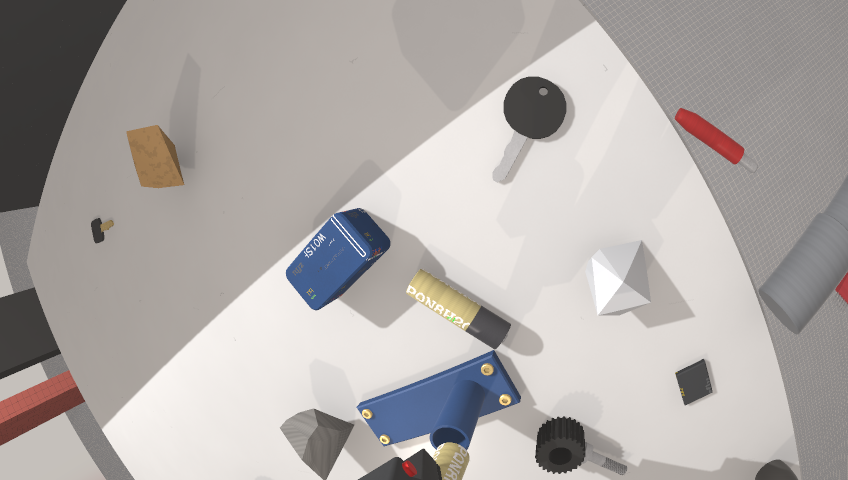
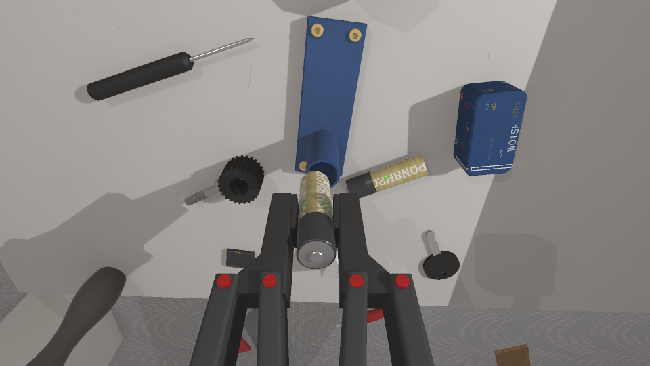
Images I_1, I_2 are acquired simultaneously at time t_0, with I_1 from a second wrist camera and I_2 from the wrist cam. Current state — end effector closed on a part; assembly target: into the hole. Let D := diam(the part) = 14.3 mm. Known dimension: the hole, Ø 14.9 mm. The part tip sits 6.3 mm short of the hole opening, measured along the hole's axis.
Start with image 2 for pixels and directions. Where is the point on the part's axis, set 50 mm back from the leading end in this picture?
[316, 255]
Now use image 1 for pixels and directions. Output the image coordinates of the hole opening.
[449, 440]
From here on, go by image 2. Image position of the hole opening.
[322, 175]
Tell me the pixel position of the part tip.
[314, 183]
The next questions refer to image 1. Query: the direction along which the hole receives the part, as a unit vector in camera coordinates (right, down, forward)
[0.30, -0.17, 0.94]
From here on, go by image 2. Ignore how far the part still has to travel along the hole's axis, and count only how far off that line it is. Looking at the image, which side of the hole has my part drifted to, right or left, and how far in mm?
Left, 4 mm
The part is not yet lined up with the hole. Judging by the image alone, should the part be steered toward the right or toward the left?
Toward the right
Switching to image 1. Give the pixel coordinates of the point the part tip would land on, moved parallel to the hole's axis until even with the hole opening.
[456, 446]
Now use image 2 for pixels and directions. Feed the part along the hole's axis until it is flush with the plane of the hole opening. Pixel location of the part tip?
[315, 177]
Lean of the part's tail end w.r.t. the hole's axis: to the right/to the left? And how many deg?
right, 2°
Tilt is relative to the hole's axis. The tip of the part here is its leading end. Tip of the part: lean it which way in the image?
Right
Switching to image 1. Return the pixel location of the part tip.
[452, 455]
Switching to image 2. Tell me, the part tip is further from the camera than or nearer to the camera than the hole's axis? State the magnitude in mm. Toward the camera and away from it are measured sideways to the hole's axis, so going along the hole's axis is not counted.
further, 1 mm
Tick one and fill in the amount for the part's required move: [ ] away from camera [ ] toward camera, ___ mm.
Toward camera, 1 mm
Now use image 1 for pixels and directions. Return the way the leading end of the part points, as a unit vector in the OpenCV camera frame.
[0.32, -0.14, 0.94]
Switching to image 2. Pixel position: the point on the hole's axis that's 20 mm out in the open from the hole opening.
[322, 197]
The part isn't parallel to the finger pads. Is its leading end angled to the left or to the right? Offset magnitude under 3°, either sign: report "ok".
ok
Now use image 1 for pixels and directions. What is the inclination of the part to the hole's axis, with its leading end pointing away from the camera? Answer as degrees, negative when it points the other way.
1
